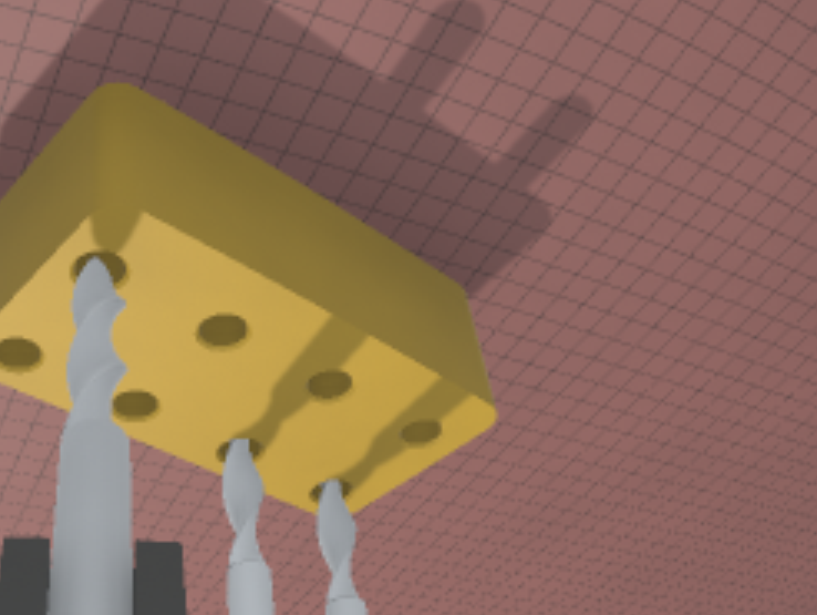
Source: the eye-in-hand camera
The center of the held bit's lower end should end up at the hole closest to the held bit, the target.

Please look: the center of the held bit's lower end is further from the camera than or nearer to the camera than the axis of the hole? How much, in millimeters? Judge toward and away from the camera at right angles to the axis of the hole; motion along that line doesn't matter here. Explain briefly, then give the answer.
Leading end at [99, 281], hole at [100, 272]
Gap along the axis ≈ 6.9 mm
Pushed straight in, it lands at [100, 260]
Its miss has a component of 12.0 px nearer to the camera
Scale that way ≈ 2.91 px/mm
Offset = 12.0 / 2.91 = 4.1 mm
Final answer: nearer, 4.1 mm
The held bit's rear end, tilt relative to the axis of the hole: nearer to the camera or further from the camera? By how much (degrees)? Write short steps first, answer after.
If it were straight, the held bit would be seen about 46° from end-on
It's seen about 24° from end-on
Its rear end leans 46 - 24 = 22° nearer to the camera, so its leading end points further from the camera
Final answer: nearer, 22°
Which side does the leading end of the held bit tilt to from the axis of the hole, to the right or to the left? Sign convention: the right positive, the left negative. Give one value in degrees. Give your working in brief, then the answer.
Leading end at [99, 281]
50 mm back along its center line: [97, 384]
If it were straight, that would be at [97, 457]
The difference has a component of 1.4 px to the left
At about 5.0 px/mm, that's 1.4 / 5.0 = 0.3 mm
Its rear end leans asin(0.3 / 50) = 0° that way
Final answer: 0
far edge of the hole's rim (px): [99, 290]
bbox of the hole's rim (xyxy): [73, 253, 126, 290]
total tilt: 23°
